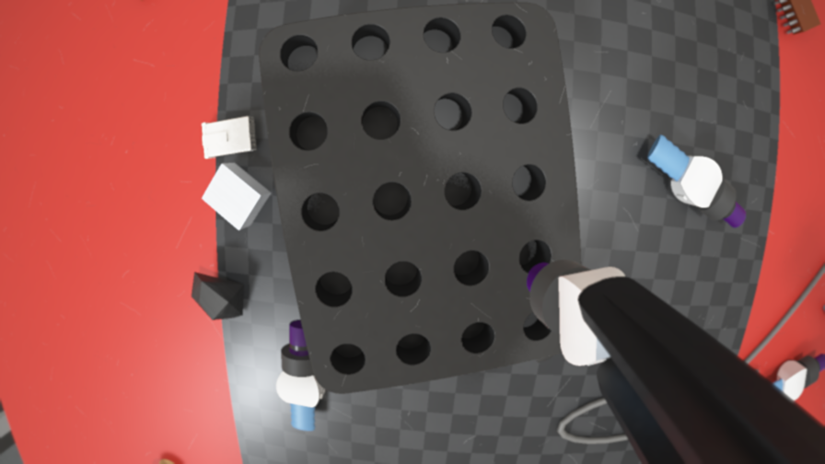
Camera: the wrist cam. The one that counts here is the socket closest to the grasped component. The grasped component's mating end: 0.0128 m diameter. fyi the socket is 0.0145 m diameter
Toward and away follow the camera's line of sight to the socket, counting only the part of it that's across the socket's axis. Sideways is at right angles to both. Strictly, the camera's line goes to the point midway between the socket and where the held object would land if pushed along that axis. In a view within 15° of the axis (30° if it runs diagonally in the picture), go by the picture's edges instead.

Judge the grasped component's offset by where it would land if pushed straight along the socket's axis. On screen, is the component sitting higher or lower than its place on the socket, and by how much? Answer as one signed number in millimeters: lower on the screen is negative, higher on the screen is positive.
-5.9 mm
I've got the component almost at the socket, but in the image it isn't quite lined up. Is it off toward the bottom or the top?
bottom
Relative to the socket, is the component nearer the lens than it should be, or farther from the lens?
Nearer
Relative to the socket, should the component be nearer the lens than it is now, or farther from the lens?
Farther
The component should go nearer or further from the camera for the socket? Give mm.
Further, 2.3 mm.
